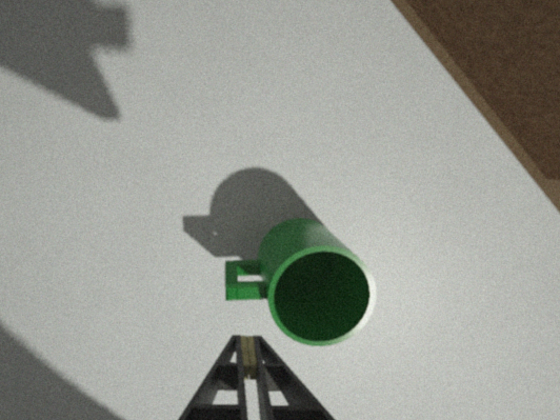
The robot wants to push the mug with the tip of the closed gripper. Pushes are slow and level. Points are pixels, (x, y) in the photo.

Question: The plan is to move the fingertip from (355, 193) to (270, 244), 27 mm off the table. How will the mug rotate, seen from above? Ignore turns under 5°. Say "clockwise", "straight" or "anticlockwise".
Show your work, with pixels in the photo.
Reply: In the photo, it goes mostly left.
The center of mass is at (298, 272). Projected to the push's height, it's at (296, 268).
The push's line passes above the center of mass.
Pushing left, above the center of mass, turns it counterclockwise.
Answer: anticlockwise
